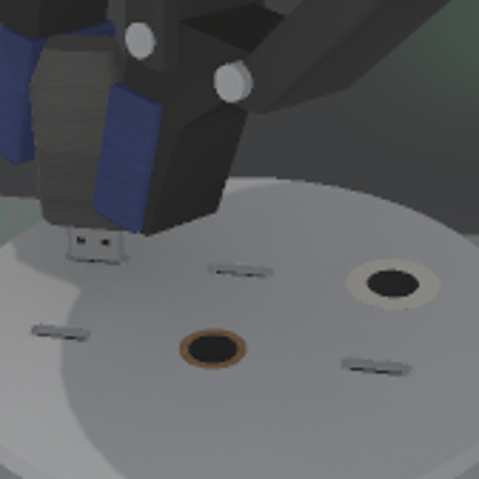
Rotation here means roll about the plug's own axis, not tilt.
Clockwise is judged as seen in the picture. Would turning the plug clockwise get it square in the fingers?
yes
